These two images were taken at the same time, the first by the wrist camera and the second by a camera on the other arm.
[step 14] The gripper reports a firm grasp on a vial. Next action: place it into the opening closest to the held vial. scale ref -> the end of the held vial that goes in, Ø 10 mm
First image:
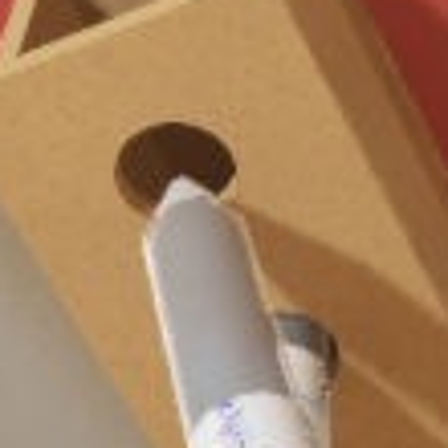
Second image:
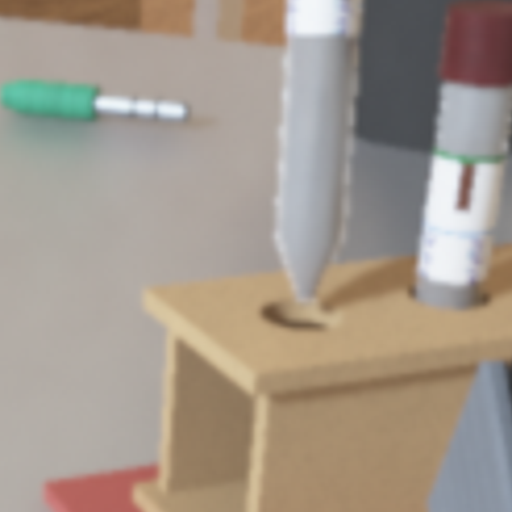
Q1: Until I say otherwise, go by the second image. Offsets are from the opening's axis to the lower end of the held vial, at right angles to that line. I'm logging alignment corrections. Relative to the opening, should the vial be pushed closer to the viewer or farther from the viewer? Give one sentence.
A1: It should be pushed closer to the viewer.
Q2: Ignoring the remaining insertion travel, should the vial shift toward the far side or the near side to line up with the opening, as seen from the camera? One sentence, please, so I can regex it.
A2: It should shift toward the near side.
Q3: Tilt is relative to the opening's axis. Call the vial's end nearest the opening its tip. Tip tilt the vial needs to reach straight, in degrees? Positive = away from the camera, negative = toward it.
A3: +13°
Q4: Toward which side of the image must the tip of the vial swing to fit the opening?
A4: Left
